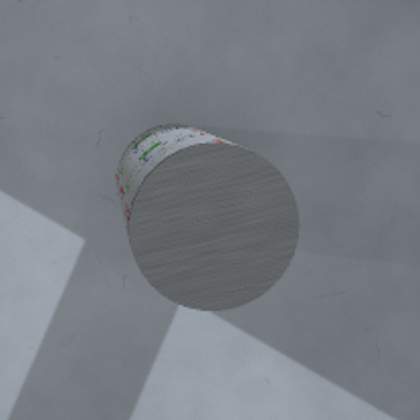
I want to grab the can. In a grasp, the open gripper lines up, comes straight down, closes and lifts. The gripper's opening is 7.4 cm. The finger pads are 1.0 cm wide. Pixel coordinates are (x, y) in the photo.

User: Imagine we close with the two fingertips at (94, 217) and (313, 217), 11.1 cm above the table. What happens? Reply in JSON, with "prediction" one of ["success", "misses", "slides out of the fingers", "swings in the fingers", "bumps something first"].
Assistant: {"prediction": "success"}
